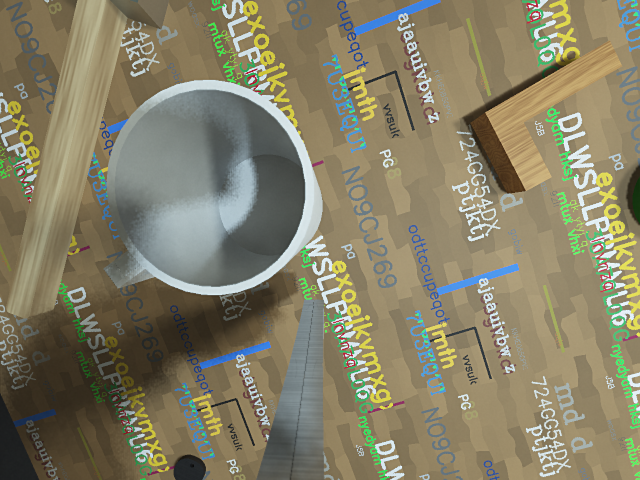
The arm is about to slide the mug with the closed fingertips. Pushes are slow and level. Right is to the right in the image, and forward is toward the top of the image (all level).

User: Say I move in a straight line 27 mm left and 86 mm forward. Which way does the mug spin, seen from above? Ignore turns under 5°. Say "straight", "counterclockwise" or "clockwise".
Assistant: counterclockwise
